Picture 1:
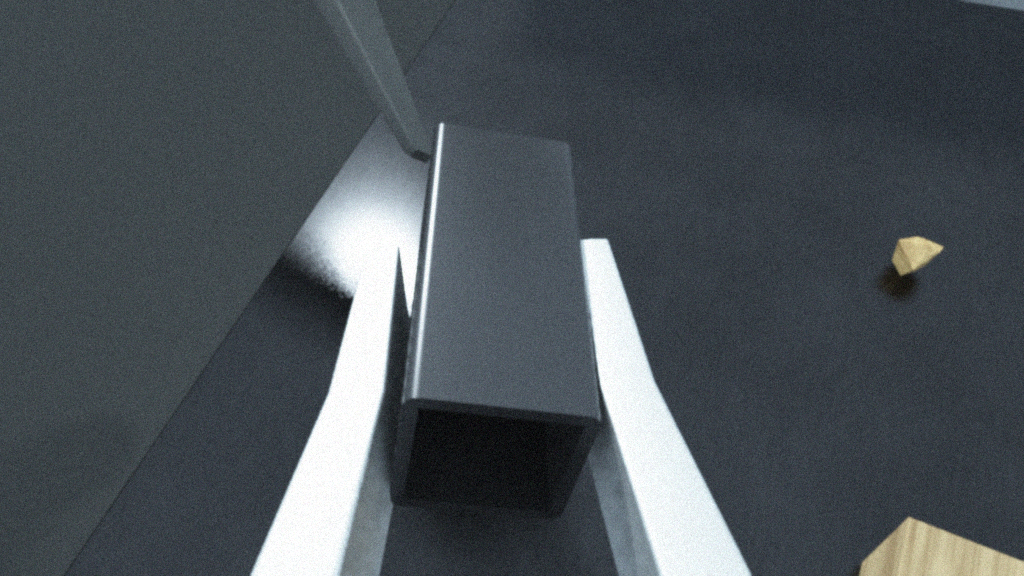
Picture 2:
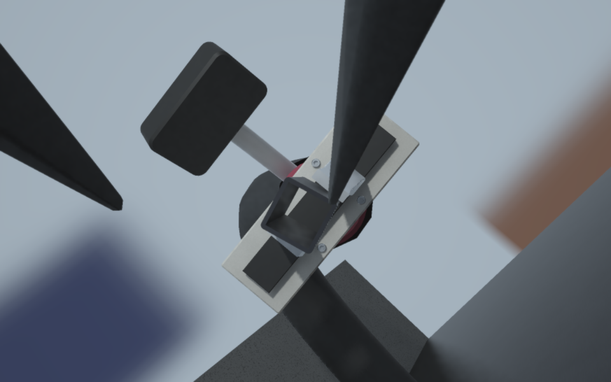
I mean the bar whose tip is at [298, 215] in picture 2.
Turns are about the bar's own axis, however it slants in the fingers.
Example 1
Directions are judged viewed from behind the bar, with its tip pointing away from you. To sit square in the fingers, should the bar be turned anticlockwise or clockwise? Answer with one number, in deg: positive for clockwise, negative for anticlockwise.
-11
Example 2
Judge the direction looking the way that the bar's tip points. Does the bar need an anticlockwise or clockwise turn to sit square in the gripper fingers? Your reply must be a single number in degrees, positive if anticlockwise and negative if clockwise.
11
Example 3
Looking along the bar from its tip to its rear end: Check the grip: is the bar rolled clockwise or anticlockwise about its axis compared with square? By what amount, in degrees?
anticlockwise, 11°
